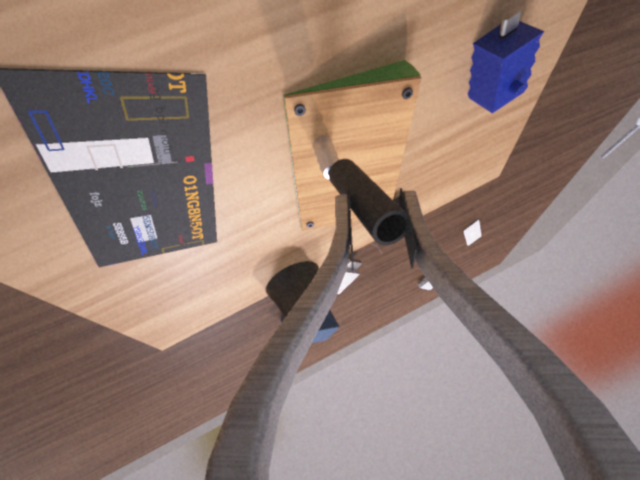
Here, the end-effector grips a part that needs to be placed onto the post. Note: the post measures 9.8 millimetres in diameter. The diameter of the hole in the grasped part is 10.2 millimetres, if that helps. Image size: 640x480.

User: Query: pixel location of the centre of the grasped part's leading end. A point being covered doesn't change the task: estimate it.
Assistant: (342,173)
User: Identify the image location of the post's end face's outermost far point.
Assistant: (335,178)
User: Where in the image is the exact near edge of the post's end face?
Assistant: (330,165)
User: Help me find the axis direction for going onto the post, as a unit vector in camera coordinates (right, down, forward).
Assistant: [-0.22, -0.79, 0.58]
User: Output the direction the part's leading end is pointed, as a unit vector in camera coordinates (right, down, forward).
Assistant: [-0.28, -0.56, 0.78]
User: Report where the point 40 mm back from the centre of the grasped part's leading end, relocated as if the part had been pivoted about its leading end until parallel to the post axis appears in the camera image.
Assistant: (372,247)
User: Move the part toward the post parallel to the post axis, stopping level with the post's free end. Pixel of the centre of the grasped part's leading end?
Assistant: (341,169)
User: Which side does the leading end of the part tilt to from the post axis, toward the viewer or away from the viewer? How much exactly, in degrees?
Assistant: away, 15°
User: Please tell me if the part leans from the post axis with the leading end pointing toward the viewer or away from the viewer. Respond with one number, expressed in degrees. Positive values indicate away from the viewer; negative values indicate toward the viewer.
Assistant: 15
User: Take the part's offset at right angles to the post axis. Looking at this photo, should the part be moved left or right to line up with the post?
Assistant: It should be moved left.
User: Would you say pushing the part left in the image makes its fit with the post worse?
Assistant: No
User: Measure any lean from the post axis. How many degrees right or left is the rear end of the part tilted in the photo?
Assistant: 9° right.
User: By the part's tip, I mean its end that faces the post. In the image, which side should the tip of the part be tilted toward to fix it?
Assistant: Right
